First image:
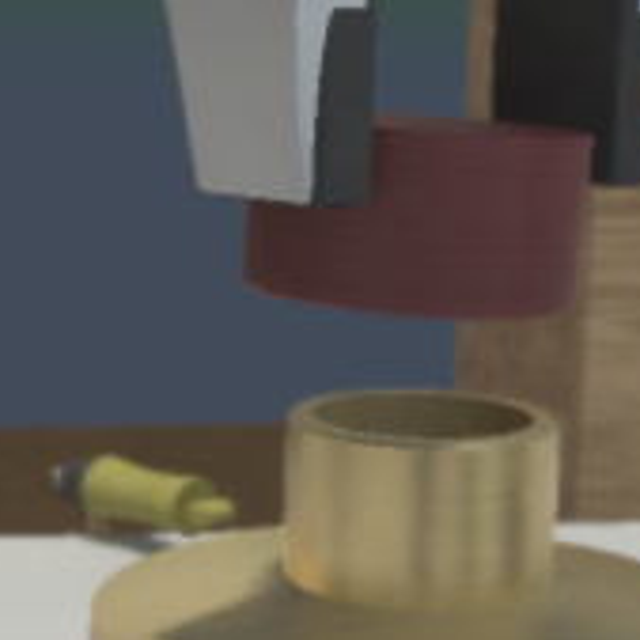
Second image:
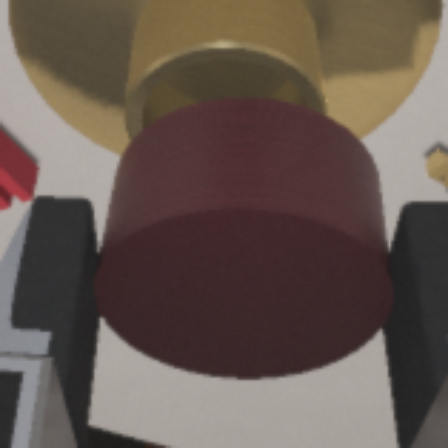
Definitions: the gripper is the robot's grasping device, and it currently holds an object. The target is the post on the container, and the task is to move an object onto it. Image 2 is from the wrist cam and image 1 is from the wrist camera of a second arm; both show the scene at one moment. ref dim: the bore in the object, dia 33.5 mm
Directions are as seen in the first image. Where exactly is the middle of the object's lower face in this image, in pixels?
[406, 293]
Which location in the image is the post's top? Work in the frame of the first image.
[422, 414]
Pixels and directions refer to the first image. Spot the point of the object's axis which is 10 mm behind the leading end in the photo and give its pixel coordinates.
[414, 206]
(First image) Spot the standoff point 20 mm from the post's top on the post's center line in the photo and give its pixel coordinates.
[429, 245]
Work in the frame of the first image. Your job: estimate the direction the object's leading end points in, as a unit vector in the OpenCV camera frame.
[-0.07, 0.98, 0.20]
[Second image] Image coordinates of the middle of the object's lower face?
[247, 195]
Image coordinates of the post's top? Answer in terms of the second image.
[225, 123]
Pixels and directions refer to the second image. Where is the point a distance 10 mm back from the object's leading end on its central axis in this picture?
[245, 249]
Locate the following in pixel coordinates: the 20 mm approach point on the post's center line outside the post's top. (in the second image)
[225, 222]
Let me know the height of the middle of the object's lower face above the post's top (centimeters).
1.46
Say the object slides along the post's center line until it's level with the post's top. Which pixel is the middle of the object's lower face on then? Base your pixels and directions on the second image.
[245, 125]
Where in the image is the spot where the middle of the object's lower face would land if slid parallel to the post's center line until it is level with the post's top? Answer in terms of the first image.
[402, 417]
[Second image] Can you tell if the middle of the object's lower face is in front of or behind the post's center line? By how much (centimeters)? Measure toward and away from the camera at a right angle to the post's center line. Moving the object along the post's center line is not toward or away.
0.05 cm behind
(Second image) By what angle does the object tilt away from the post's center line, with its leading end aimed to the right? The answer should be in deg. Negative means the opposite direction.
+2.6
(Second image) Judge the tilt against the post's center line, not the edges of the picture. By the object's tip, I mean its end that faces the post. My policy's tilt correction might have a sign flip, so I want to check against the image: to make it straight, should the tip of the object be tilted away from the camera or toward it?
The tip should be tilted toward the camera.
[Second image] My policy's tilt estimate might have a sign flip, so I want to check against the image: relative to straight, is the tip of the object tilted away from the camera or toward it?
The tip is tilted away from the camera.
